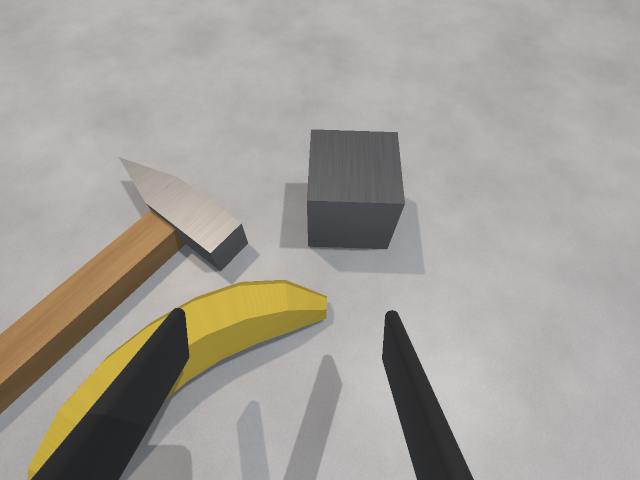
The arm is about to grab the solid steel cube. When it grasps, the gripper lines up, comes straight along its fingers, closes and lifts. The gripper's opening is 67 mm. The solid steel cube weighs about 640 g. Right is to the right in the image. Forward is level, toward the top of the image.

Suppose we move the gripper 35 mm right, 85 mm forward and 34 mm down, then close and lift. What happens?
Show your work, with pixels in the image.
Open fingertips: (300, 192) and (423, 194)
Their height above the table: 16 mm
Way in: clear.
The fingers overlap it by 37 mm from their tips.
Width at the pads: 43 mm
Once gripped, the pads press on it head-on.
Weight: about 640 g
Center of mass: (350, 191)
The pads can hold that.
Answer: It's held firmly, and lifts cleanly.

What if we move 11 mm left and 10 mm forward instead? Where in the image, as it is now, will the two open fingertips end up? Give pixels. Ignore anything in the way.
(161, 306) and (349, 308)

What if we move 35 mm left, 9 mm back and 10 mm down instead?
(94, 365) and (283, 367)

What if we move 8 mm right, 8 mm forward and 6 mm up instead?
(212, 305) and (408, 307)
